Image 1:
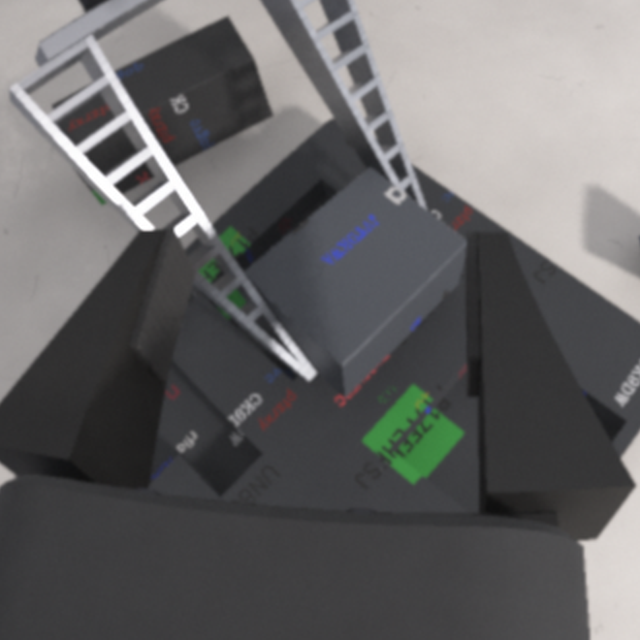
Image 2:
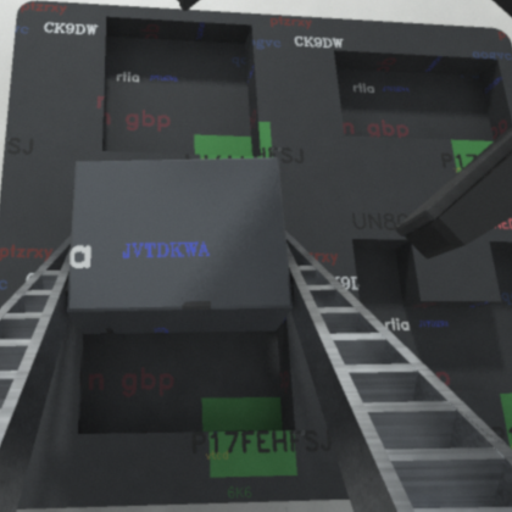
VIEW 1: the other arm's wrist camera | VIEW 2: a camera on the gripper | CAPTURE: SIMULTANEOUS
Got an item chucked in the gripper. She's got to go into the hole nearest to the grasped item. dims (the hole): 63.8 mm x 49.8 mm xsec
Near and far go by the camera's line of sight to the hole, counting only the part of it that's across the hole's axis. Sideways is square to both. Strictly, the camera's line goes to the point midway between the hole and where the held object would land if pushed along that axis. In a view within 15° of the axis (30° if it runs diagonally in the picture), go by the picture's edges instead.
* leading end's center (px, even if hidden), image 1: [357, 300]
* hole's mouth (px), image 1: [306, 273]
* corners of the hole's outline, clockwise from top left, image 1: [200, 292], [321, 178], [417, 252], [292, 381]
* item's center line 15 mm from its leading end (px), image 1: [357, 279]
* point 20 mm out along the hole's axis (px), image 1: [295, 246]
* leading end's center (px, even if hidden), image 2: [178, 264]
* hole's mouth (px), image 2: [186, 345]
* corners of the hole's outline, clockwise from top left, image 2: [84, 264], [282, 267], [295, 430], [77, 434]
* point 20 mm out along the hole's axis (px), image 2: [196, 336]
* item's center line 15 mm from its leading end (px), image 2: [178, 248]
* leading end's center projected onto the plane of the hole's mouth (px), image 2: [176, 269]
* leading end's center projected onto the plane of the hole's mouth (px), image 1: [359, 307]
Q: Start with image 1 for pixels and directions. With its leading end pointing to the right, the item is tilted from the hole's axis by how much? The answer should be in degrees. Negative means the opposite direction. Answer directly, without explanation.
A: -8
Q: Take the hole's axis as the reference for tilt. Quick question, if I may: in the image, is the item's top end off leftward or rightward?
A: It is off 8° rightward.
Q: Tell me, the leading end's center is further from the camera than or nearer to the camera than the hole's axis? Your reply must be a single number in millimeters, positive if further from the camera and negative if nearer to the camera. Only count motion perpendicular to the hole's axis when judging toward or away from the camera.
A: -20.1
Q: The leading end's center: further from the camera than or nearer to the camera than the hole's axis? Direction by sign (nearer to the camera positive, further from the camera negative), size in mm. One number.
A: 20.1
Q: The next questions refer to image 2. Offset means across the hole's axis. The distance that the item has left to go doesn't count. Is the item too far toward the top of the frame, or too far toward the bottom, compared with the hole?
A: Too far toward the top
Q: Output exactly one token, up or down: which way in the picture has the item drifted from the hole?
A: up
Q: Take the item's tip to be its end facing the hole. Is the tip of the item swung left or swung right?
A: It's swung right.
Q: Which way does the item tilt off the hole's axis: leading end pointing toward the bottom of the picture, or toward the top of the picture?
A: down
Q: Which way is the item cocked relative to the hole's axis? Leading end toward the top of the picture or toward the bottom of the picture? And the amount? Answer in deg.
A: 3 deg down
